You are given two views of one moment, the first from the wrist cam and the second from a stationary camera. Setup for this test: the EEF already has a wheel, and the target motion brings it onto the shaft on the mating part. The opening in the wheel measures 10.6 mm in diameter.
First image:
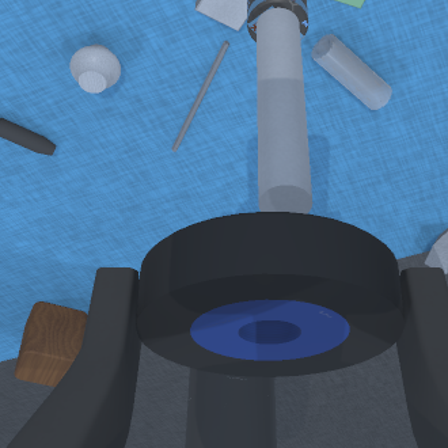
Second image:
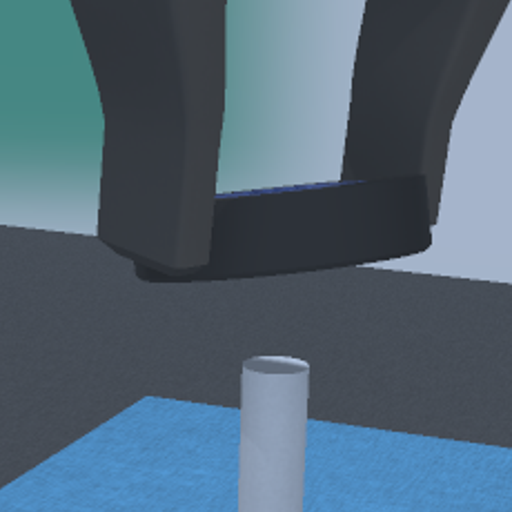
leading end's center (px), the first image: (268, 274)
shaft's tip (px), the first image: (285, 203)
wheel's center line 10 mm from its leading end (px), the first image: (269, 328)
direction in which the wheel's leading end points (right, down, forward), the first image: [0.00, -0.85, 0.53]
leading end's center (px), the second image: (284, 263)
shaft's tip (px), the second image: (275, 365)
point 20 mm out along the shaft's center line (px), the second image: (280, 232)
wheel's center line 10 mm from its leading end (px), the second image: (277, 195)
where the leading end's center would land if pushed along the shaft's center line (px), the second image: (281, 358)
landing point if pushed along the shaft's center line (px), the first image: (267, 211)

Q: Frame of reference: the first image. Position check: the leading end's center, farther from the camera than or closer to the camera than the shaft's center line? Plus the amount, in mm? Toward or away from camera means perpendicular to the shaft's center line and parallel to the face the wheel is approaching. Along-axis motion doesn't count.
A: farther, 1.8 mm

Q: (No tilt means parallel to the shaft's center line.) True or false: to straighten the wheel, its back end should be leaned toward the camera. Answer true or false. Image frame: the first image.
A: true

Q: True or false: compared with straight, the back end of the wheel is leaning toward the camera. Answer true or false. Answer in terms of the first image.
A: false

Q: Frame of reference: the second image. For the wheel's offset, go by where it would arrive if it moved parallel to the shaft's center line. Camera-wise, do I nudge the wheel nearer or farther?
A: nearer

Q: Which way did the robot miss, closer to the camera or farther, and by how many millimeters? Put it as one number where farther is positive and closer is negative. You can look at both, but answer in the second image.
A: +3.8 mm

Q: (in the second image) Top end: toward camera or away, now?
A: away

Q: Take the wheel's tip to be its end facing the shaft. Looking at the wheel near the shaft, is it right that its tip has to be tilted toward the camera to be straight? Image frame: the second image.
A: No
